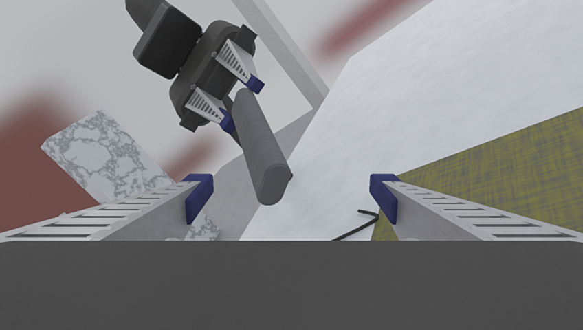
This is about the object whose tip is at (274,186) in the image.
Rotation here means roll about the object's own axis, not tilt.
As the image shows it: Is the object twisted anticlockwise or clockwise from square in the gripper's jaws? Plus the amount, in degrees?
20 degrees anticlockwise
